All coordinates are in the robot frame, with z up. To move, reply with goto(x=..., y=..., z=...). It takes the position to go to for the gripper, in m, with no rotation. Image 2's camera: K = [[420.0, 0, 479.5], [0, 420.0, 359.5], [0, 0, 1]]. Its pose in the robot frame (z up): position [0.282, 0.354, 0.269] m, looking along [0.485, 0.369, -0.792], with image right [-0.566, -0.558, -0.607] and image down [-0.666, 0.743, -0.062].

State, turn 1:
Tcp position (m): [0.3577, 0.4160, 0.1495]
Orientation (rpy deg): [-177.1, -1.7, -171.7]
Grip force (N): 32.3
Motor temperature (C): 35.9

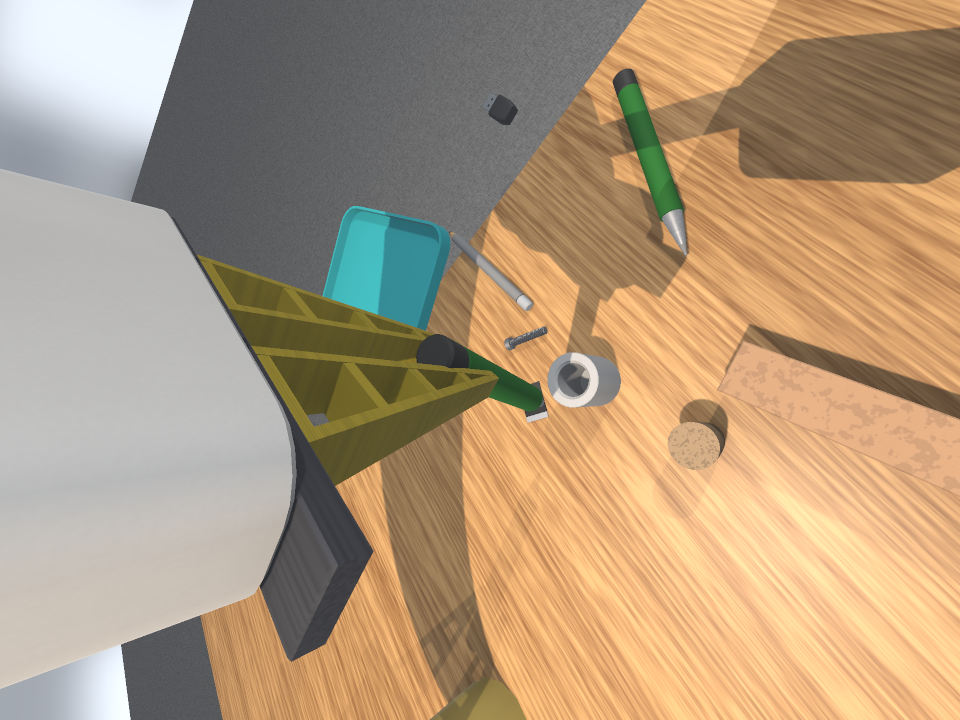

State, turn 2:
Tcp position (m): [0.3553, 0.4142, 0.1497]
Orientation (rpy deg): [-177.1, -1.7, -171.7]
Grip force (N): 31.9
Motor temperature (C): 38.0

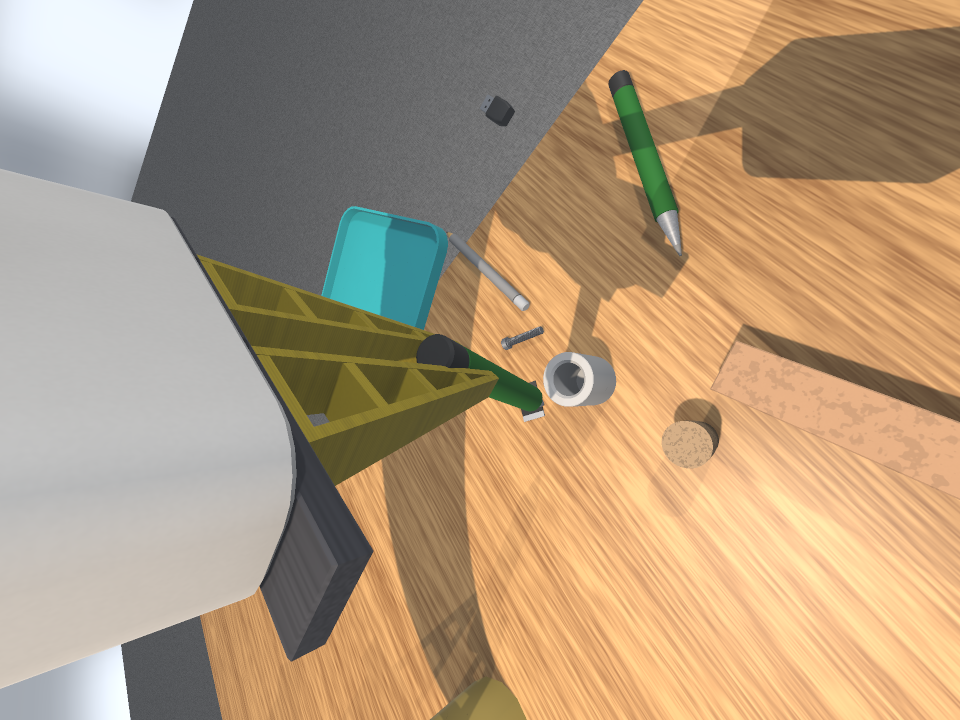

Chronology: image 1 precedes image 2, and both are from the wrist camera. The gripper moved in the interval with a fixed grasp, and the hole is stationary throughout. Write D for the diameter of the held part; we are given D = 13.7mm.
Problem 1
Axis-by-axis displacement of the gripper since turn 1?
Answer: [-0.0024, -0.0018, 0.0002]
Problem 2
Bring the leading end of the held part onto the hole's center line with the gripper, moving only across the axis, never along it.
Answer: goto(x=0.3588, y=0.3966, z=0.1497)
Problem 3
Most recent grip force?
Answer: 31.9 N
